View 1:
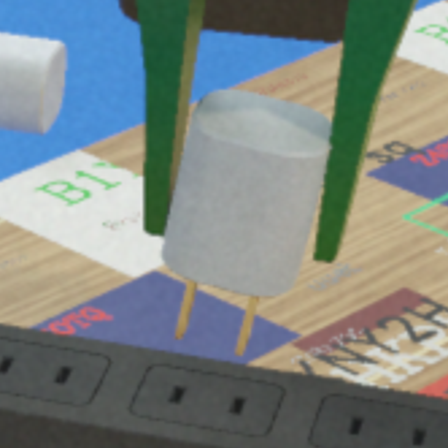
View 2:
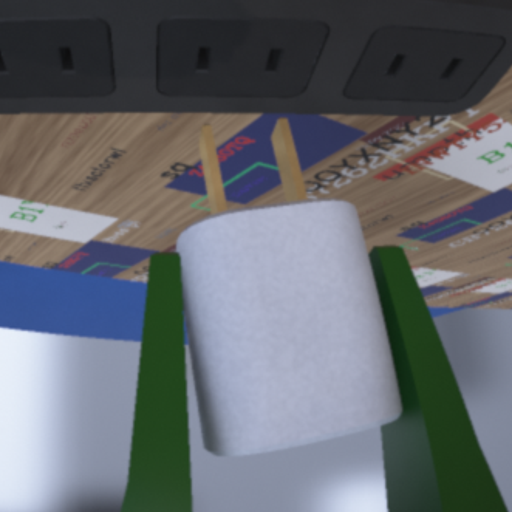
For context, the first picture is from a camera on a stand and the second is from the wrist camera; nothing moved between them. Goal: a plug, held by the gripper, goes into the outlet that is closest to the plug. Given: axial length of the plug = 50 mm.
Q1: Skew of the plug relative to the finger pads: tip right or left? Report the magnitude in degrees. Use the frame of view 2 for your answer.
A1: 6 degrees left
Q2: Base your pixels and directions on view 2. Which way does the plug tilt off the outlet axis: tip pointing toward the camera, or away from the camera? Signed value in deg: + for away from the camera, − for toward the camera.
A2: -2
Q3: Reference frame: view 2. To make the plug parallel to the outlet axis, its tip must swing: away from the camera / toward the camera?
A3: away
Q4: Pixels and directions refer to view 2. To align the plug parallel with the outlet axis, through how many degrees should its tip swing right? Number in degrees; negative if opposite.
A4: 6
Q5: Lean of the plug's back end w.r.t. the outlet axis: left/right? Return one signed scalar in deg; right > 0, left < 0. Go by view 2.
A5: 6
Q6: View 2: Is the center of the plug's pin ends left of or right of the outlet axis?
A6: left
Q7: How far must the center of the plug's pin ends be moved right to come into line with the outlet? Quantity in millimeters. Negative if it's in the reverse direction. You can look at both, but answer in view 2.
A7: 0.6
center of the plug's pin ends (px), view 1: (210, 341)
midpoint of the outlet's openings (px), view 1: (207, 400)
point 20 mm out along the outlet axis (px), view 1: (217, 313)
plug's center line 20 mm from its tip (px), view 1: (231, 255)
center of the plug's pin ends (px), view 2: (242, 129)
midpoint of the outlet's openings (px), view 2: (238, 60)
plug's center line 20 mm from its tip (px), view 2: (266, 243)
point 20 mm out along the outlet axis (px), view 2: (248, 160)
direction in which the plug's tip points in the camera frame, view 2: [-0.13, -0.88, 0.45]
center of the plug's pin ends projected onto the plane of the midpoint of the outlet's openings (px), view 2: (235, 62)
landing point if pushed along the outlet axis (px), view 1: (204, 400)
